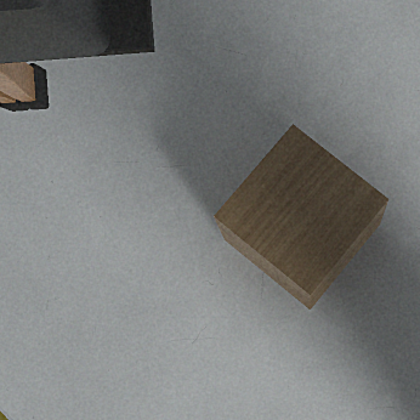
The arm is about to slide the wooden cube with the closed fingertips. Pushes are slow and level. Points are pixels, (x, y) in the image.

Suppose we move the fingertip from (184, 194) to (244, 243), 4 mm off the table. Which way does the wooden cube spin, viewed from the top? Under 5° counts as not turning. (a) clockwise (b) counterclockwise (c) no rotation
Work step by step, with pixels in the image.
In the image, it goes mostly right.
The center of mass is at (301, 220). Projected to the push's height, it's at (302, 230).
The push's line passes below the center of mass.
Pushing right, below the center of mass, turns it counterclockwise.
Answer: b
